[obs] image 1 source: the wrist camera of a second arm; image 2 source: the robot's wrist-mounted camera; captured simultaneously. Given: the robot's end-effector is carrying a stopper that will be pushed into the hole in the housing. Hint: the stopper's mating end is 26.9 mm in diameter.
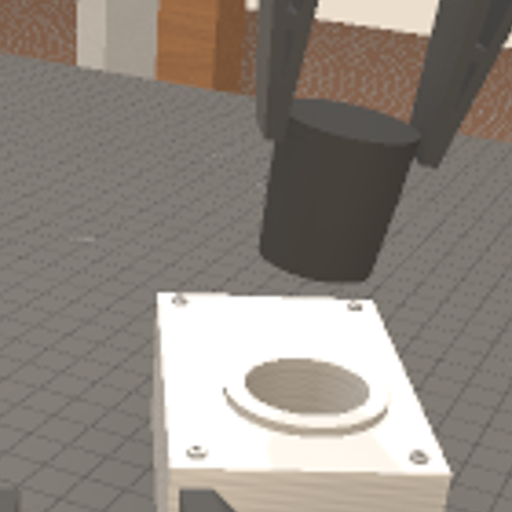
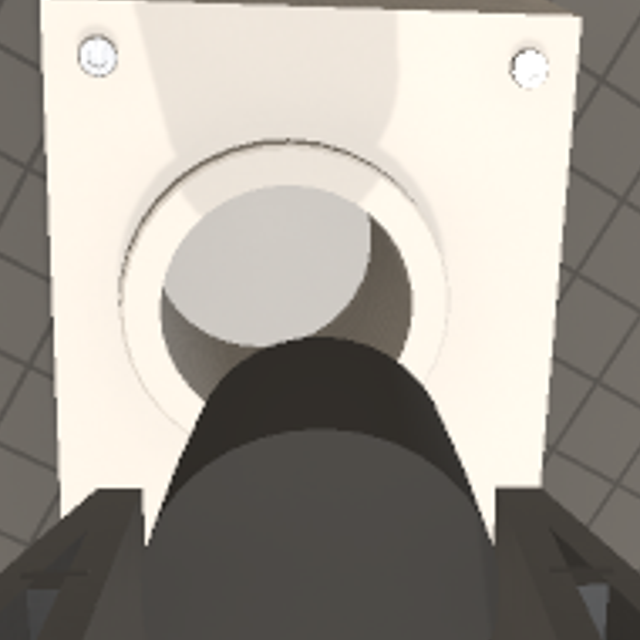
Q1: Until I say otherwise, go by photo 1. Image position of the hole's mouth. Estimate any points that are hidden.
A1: [307, 385]
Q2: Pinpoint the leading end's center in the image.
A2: [314, 260]
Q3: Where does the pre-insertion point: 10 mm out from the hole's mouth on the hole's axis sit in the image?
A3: [312, 344]
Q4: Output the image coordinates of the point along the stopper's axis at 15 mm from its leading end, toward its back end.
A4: [332, 191]
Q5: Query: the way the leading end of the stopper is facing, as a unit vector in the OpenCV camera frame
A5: [-0.18, 0.83, 0.53]
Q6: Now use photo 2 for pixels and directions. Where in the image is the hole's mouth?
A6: [288, 310]
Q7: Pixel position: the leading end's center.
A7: [320, 458]
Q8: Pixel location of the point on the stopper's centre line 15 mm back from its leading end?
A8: [320, 522]
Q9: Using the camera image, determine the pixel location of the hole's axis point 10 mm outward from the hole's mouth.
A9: [298, 339]
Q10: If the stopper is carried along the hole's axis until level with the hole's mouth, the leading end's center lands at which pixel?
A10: [290, 369]
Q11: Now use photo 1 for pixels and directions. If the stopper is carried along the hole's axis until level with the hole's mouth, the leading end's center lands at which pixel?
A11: [301, 372]
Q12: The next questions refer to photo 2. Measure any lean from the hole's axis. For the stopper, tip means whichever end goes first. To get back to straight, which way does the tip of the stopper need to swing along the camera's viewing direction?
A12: Toward the camera
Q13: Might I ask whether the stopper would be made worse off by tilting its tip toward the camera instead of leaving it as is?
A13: No
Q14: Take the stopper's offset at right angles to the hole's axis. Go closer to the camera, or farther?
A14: Closer.
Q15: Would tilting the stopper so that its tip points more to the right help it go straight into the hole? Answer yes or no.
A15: no
